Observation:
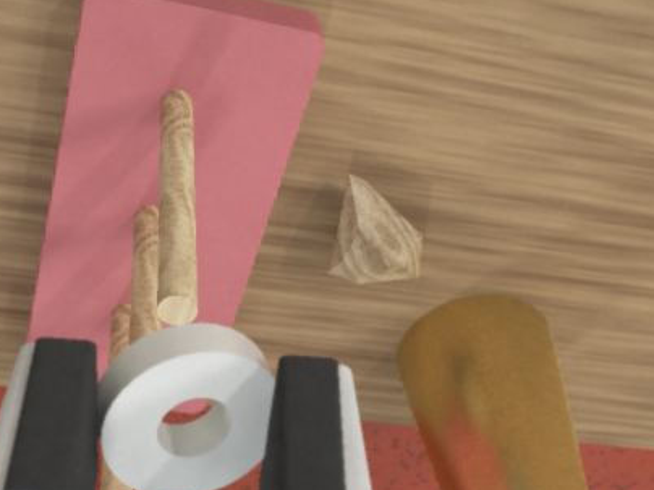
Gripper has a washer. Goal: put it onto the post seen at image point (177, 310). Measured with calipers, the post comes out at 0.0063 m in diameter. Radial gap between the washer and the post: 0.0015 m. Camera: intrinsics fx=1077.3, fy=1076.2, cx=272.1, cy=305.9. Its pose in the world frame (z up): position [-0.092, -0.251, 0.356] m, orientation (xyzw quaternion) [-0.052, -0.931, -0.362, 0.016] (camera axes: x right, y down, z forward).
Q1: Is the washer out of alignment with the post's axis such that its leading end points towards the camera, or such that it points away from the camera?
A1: Away
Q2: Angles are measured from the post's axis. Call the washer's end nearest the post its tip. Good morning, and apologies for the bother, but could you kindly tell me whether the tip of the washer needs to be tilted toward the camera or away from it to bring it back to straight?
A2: Toward
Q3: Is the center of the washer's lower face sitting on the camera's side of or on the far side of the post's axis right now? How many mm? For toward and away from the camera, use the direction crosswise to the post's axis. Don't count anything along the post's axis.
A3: 15.2 mm to the camera's side
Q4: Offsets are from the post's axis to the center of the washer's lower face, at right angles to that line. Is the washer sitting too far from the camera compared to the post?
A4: No
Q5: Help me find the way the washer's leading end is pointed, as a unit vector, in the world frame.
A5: [0.24, 0.10, -0.97]
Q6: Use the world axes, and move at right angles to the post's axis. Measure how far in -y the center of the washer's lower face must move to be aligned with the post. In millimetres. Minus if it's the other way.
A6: -14.9
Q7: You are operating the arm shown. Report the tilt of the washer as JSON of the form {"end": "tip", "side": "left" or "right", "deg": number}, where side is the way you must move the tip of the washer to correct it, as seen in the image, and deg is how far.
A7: {"end": "tip", "side": "right", "deg": 13}
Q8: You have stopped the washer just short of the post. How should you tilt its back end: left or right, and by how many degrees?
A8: Left, 13°
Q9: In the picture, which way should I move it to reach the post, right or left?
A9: left
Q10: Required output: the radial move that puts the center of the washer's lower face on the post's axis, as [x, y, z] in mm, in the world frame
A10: [2.8, 14.9, 0.0]
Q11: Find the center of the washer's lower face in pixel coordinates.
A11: (182, 396)
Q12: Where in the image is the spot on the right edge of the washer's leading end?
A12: (268, 382)
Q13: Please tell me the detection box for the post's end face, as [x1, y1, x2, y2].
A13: [157, 295, 197, 325]
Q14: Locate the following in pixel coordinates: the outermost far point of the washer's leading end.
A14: (185, 462)
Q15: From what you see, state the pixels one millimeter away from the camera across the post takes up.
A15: 4.7
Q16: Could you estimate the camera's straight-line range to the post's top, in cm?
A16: 17.0 cm
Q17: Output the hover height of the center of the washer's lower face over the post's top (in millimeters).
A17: 32.4
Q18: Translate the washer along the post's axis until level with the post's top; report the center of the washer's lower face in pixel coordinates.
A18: (181, 234)
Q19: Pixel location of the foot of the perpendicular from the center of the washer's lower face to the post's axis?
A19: (177, 473)
